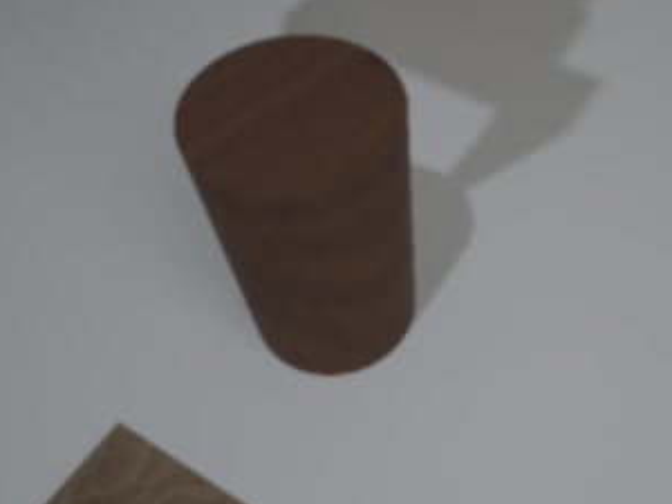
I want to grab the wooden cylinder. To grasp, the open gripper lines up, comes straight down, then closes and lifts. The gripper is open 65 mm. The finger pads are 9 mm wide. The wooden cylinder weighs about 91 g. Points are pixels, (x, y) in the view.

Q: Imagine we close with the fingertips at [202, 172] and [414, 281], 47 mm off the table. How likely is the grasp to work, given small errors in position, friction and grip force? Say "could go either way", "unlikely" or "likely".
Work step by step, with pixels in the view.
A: Way in: clear.
The fingers overlap it by 33 mm from their tips.
Width at the pads: 48 mm
Once gripped, the pads press on it about 5° from head-on.
Weight: about 91 g
Center of mass: [318, 223], 6 mm horizontally from the middle of where it's gripped
The pads can hold that.
Answer: likely
